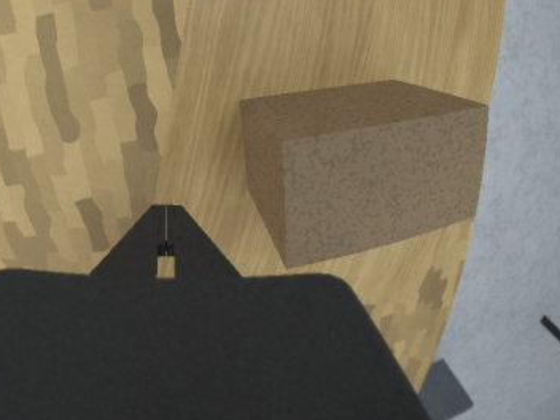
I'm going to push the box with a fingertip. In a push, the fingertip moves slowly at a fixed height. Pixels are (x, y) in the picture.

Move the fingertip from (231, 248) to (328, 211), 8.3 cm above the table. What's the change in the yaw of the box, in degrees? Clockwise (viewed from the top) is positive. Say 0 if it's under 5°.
0
